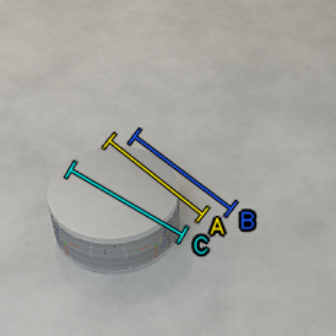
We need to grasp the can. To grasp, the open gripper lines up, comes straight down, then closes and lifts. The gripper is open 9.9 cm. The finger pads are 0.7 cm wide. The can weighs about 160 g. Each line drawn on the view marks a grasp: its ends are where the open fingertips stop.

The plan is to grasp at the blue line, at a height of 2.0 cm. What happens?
The fingers miss it, and close on air.
